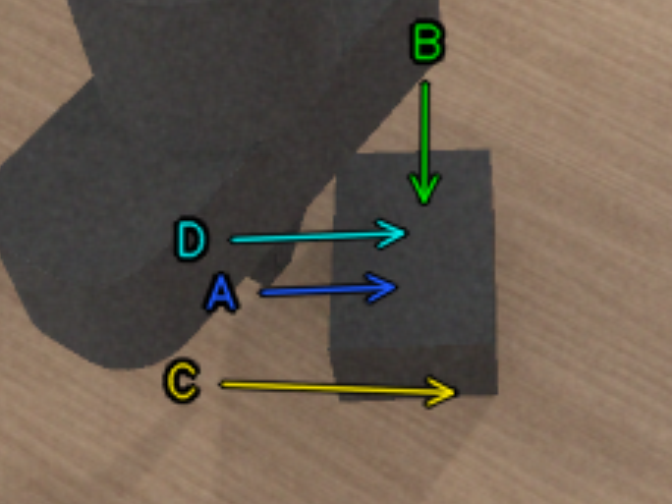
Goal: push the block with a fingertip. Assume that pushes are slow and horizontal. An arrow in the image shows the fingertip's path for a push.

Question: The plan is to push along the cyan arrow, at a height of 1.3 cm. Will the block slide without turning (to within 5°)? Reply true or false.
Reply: false
